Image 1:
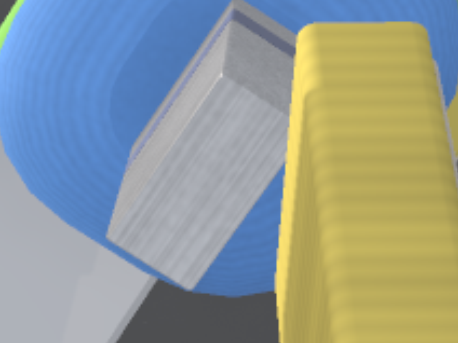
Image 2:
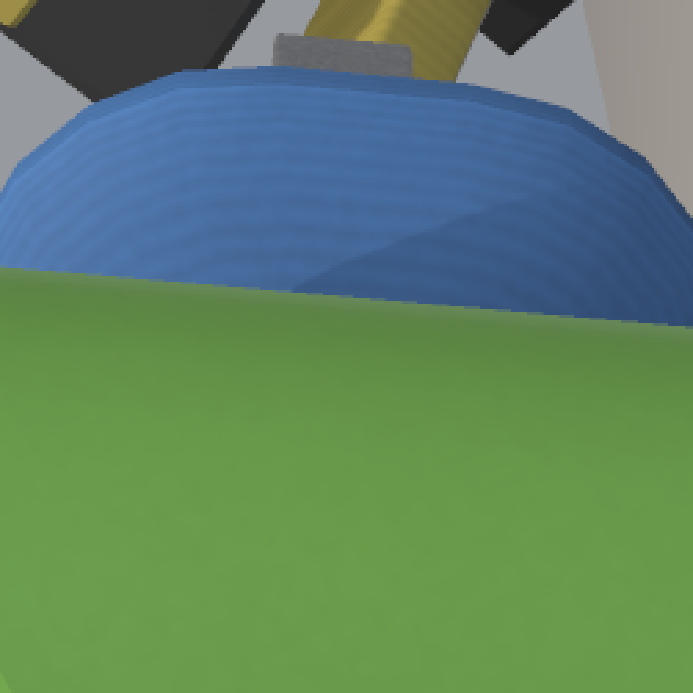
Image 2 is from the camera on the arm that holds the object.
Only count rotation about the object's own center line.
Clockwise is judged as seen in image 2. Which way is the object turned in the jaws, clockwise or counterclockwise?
clockwise
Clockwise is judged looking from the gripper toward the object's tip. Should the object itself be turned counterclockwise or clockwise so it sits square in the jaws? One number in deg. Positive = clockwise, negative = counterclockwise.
-6
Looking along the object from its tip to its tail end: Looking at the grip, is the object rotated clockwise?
no
